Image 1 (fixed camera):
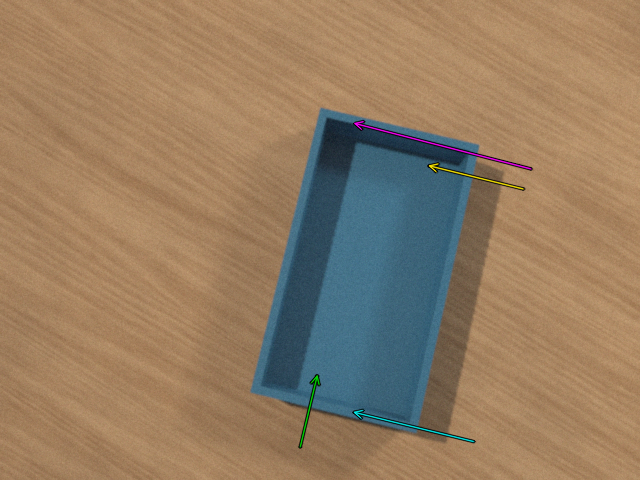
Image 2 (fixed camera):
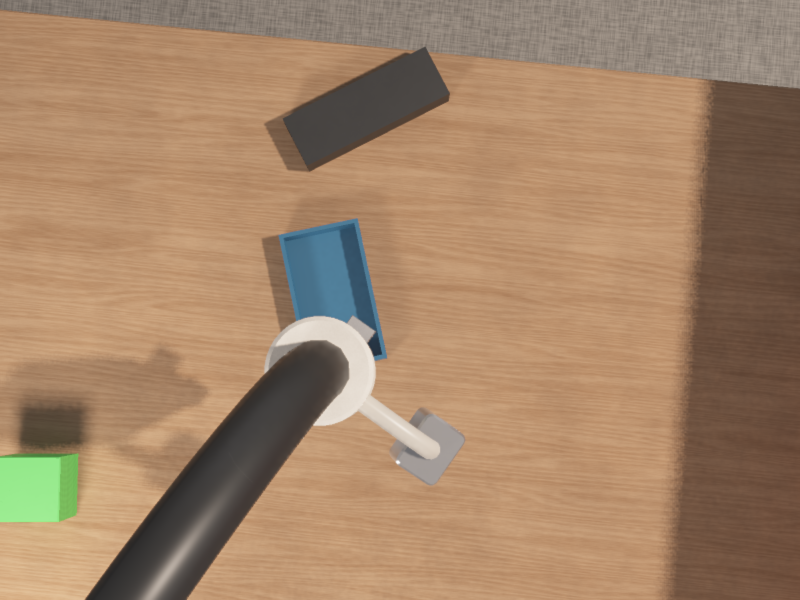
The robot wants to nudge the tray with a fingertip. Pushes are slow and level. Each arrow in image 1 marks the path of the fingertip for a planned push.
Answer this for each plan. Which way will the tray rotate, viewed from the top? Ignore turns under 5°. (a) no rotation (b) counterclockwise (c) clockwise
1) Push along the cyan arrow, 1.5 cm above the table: c
